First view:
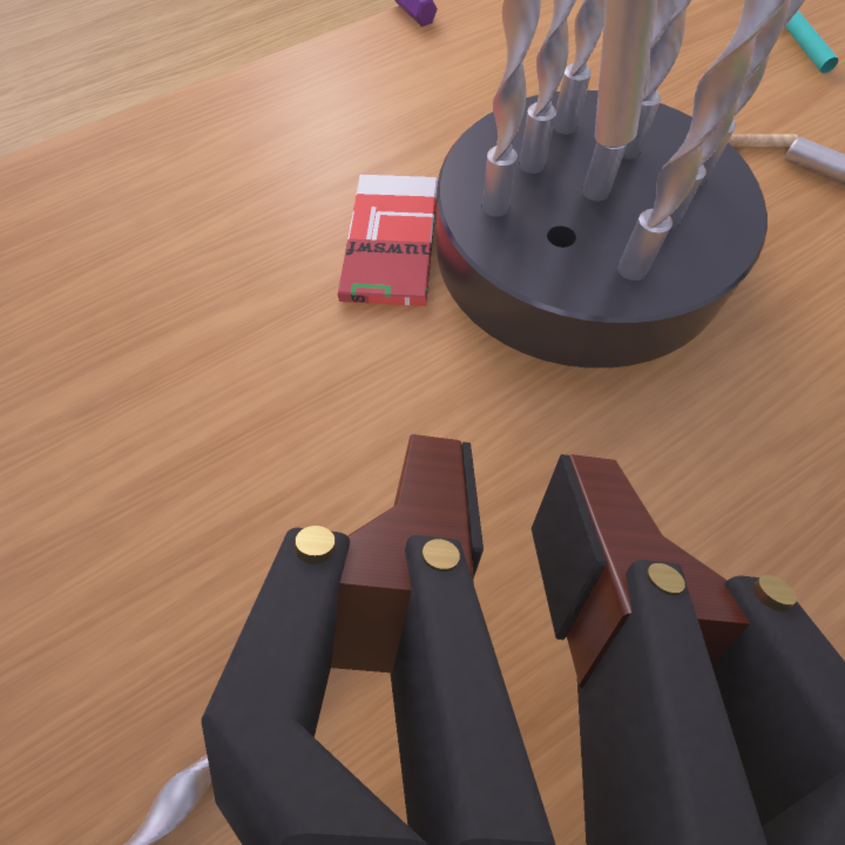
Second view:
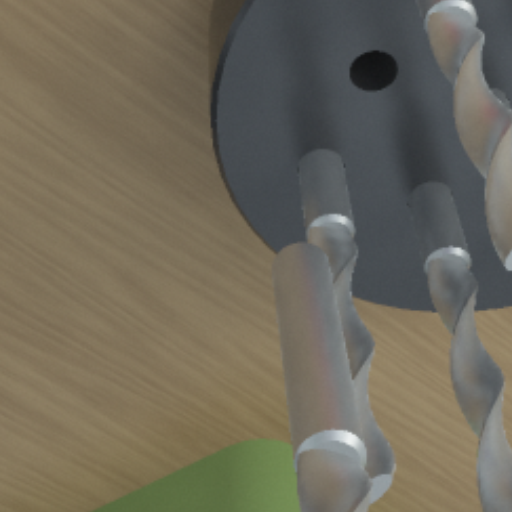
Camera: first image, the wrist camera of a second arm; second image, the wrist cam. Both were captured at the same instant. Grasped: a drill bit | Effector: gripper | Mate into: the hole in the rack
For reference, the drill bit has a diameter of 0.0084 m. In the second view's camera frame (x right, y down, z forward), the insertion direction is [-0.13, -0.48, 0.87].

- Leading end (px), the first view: (615, 137)
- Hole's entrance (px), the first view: (561, 236)
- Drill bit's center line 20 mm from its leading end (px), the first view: (627, 31)
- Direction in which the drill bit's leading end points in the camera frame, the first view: [0.20, 0.47, 0.86]
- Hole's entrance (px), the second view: (373, 71)
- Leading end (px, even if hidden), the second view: (300, 264)
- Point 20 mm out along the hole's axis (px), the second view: (390, 140)
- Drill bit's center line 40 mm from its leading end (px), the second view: (330, 455)
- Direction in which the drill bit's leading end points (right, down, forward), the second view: [-0.14, -0.31, 0.94]
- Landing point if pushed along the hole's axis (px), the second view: (279, 89)
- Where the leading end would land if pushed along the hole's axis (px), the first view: (567, 280)
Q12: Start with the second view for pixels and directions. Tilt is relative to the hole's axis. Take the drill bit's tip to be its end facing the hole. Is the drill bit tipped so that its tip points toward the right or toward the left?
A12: Its tip points toward the left.
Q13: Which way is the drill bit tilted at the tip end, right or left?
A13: Left
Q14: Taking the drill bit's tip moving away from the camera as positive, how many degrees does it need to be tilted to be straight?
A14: -11°
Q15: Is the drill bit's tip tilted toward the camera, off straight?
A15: No.
